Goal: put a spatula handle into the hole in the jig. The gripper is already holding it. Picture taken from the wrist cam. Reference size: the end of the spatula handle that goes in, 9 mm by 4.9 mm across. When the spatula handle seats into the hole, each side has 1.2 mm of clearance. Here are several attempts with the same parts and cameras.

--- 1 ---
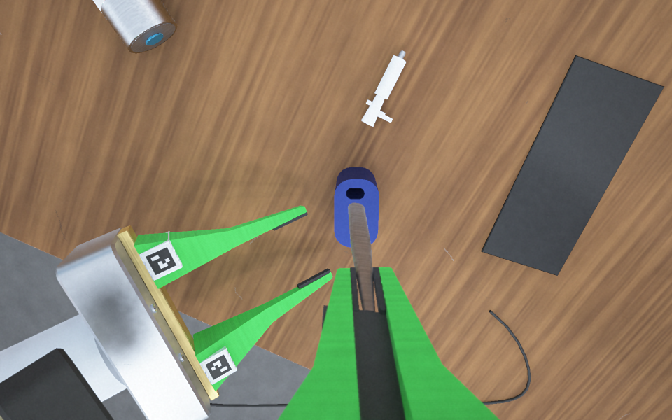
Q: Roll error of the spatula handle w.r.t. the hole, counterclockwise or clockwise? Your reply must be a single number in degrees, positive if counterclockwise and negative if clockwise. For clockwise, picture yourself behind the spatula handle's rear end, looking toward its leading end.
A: -9
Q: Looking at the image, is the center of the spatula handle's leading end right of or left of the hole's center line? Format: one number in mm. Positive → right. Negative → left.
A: 0.1
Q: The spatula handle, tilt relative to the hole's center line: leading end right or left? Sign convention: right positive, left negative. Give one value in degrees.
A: -2
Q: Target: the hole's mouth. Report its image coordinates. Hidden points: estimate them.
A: (355, 193)

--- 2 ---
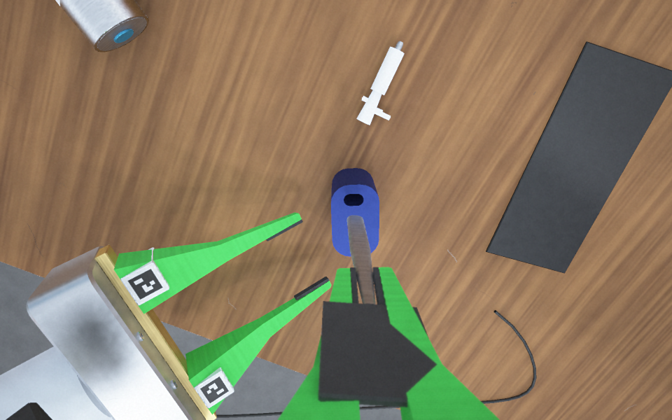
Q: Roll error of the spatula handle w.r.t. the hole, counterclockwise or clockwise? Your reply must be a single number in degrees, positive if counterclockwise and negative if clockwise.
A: -6
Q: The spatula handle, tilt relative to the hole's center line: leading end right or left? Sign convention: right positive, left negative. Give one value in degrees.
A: -1
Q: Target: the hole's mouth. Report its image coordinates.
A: (353, 199)
